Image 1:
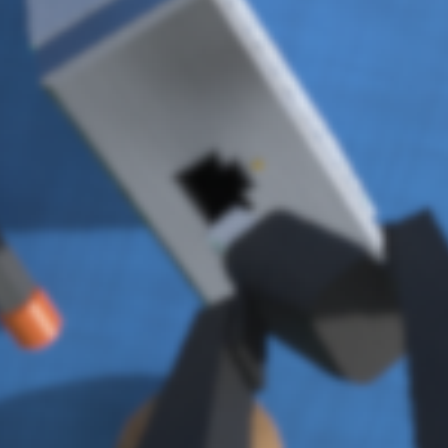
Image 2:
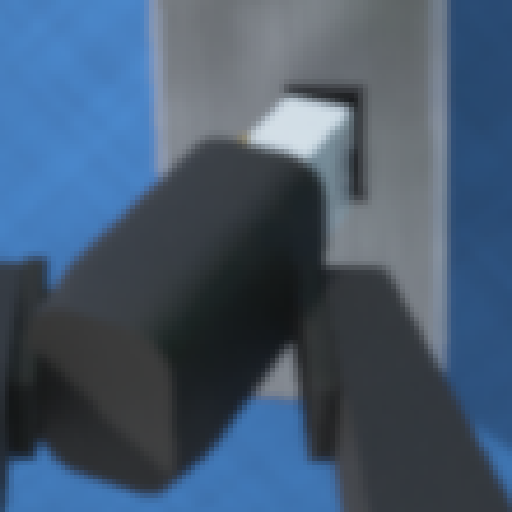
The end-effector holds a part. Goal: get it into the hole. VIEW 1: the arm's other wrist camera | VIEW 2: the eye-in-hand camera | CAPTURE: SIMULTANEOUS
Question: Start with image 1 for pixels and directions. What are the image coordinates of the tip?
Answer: (238, 249)
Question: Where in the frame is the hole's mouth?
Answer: (214, 192)
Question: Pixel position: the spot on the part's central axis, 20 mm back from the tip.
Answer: (290, 278)
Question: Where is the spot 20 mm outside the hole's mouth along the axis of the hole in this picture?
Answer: (233, 251)
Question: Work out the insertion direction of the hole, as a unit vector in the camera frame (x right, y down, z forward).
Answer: [-0.22, -0.30, 0.93]
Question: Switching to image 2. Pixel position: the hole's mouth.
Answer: (325, 144)
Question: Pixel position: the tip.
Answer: (320, 154)
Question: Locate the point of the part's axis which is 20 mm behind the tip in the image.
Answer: (235, 250)
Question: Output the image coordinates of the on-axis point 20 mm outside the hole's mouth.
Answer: (314, 216)
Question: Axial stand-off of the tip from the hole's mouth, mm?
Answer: 13.4 mm
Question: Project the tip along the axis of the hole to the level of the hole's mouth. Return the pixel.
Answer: (327, 109)
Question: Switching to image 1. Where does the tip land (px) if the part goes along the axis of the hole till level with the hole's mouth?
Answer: (224, 209)
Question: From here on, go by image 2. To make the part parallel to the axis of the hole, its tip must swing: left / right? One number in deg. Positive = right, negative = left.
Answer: -18
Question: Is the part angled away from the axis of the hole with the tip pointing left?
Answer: no
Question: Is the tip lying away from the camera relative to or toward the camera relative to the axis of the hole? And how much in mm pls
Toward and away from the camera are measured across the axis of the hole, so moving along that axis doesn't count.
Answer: 4.0 mm toward
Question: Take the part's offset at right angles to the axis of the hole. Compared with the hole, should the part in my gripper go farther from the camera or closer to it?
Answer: It should go farther from the camera.
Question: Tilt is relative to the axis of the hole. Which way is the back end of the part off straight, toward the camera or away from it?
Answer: Away from the camera, by 10°.
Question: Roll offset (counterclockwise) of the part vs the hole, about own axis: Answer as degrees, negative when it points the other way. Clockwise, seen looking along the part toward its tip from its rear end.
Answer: -3
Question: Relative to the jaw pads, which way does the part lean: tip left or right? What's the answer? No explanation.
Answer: right
